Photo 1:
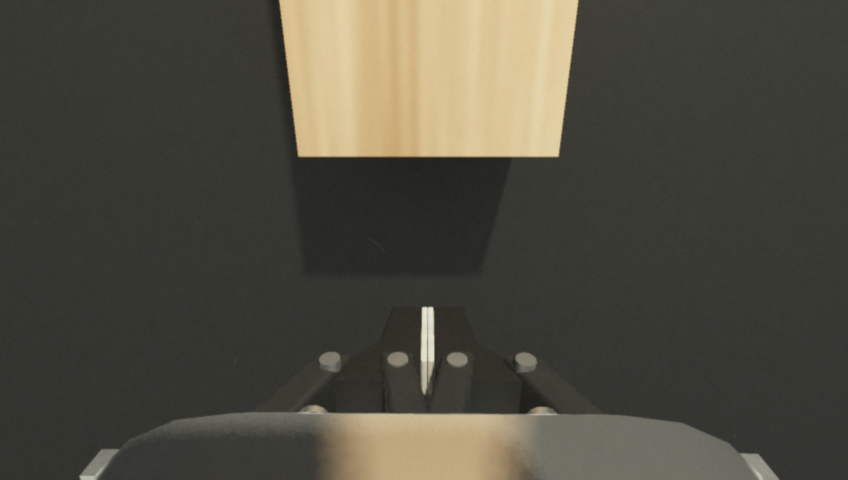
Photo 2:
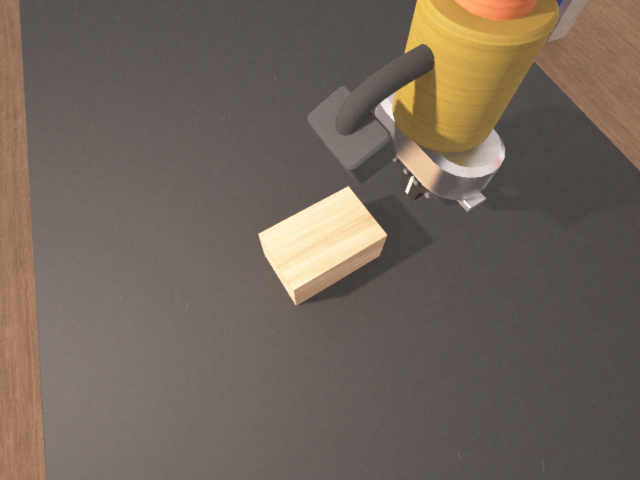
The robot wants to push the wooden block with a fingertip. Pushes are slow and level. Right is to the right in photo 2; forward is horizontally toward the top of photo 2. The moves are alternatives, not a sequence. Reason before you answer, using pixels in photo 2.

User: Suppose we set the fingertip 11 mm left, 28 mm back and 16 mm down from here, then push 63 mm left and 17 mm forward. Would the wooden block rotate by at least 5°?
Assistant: Center of mass: [322, 245]
Path: [398, 226] to [328, 210]
Looking along the push, its line passes 39 mm right of the center of mass.
Pushing on the right turns it counterclockwise.
Answer: Yes

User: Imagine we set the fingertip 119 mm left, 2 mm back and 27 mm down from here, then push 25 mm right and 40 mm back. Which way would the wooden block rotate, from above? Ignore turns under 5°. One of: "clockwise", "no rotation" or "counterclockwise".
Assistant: Center of mass: [322, 245]
Path: [280, 207] to [306, 245]
Looking along the push, its line passes 8 mm right of the center of mass.
Pushing on the right turns it counterclockwise.
Answer: counterclockwise
